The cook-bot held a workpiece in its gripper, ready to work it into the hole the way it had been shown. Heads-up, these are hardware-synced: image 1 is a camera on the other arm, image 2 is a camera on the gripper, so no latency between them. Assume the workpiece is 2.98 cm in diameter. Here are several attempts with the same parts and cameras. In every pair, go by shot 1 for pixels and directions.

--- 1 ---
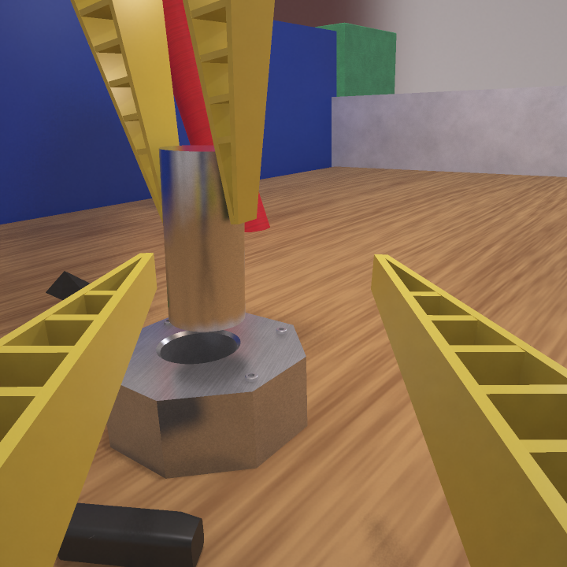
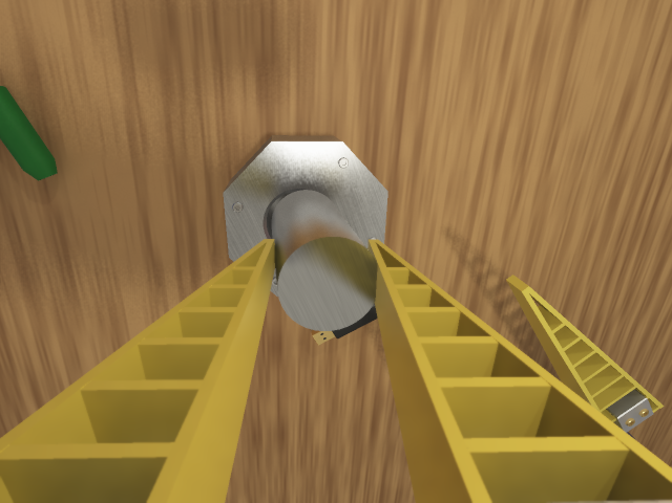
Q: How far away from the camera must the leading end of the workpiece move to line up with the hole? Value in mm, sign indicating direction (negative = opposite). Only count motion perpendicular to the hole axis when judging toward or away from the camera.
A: -0.8
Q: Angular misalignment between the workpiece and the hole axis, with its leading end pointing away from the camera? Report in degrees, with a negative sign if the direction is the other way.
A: 1
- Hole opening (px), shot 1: x=198, y=344
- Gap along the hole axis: 11.4 mm

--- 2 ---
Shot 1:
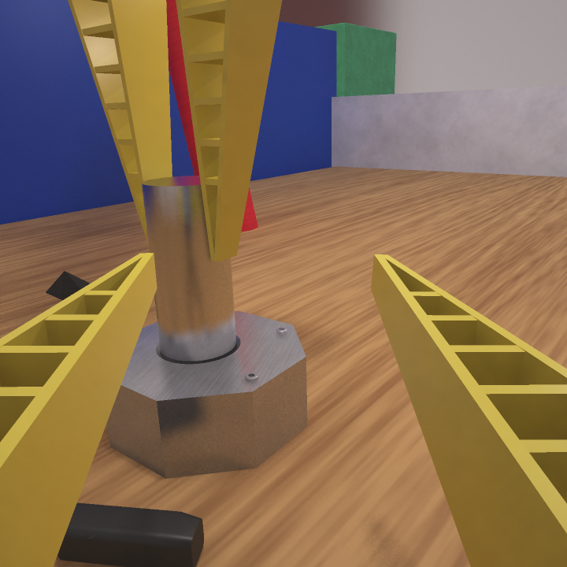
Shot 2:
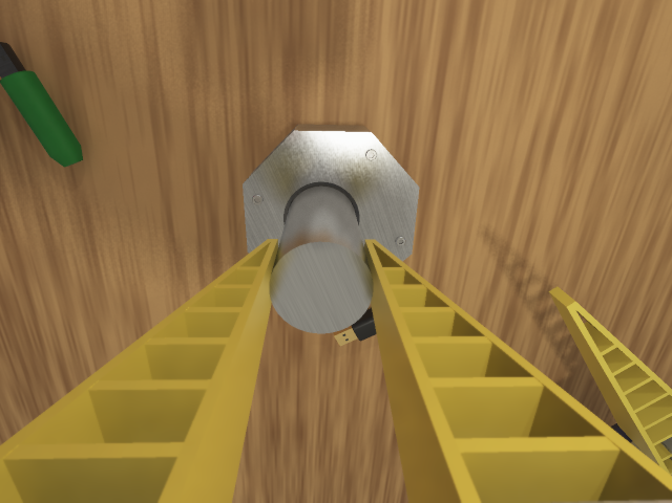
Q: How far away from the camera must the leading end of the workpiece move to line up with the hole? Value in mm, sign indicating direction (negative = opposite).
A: 0.0
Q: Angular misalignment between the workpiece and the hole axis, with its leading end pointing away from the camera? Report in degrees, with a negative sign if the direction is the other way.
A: 0
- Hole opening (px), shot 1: x=198, y=344
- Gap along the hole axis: 0.3 mm

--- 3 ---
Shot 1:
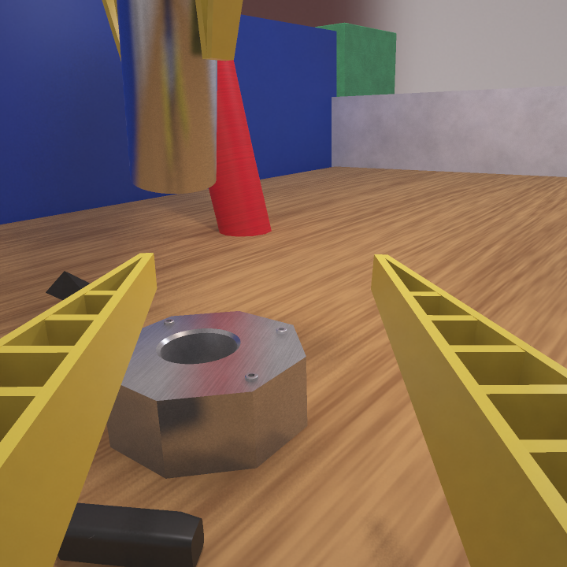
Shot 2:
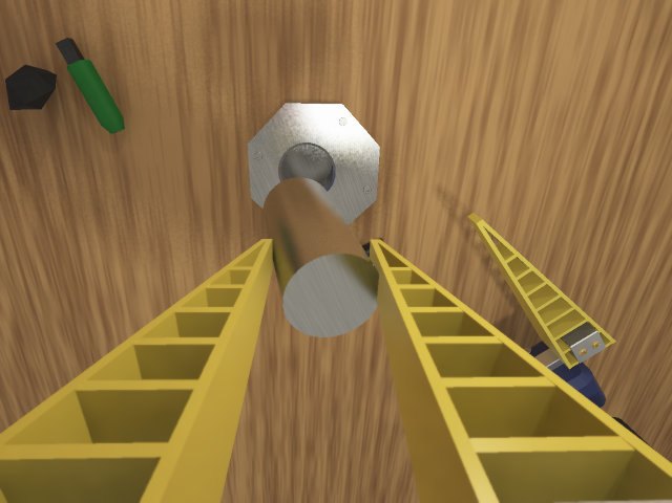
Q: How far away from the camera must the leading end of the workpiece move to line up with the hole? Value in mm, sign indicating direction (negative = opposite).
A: 1.2
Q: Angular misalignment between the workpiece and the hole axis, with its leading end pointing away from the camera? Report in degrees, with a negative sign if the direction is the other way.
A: 14
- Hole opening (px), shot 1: x=198, y=344
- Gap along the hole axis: 65.8 mm

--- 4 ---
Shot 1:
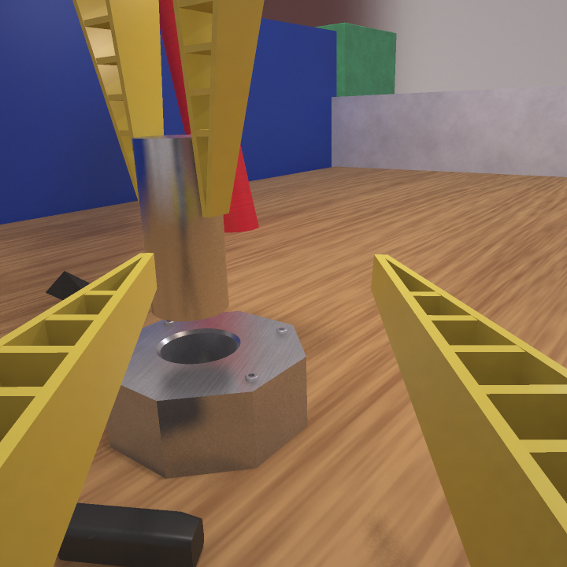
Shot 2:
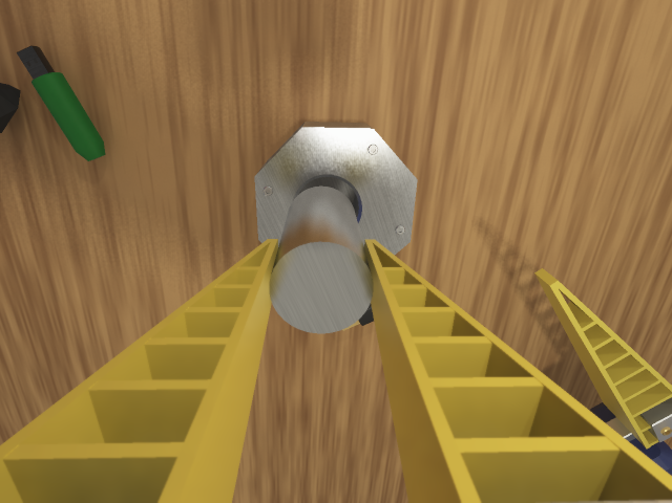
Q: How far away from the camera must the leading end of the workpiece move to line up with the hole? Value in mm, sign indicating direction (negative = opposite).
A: -1.9
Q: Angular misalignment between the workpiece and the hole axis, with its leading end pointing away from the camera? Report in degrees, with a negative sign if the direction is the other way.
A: 0
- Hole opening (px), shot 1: x=198, y=344
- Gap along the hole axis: 15.6 mm

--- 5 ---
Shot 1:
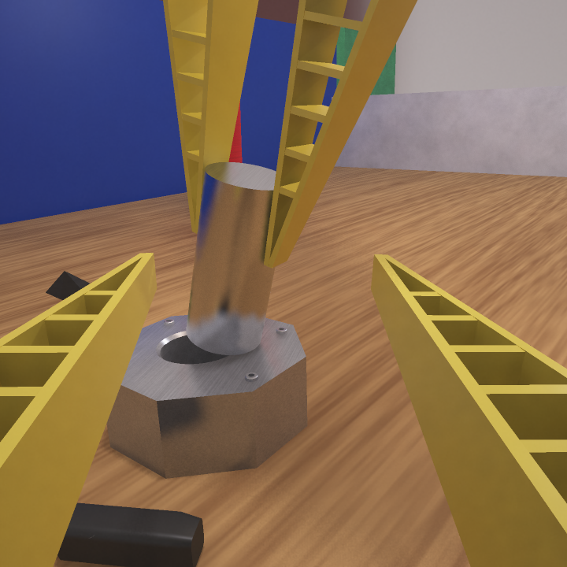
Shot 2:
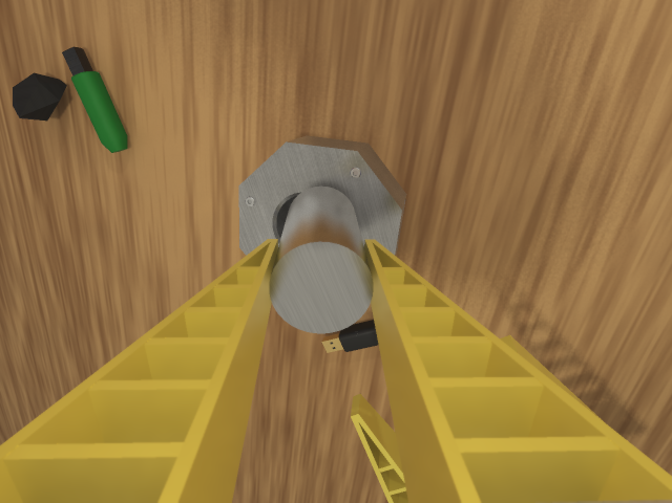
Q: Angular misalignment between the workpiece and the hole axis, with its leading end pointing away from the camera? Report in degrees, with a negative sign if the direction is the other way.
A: 11
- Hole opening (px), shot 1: x=198, y=344
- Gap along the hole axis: 4.7 mm
